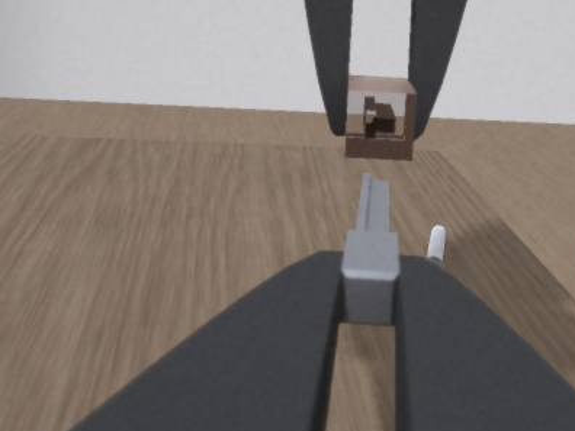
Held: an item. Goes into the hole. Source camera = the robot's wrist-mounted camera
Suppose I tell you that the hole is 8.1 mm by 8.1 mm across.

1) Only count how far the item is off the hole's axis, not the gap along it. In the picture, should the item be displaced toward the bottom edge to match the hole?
No

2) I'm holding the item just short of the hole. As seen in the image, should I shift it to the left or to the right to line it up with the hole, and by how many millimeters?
To the right, 1.5 mm

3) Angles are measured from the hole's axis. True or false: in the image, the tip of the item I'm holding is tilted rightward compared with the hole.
True

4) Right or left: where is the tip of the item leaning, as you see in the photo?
right

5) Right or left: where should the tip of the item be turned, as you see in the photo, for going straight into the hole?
left
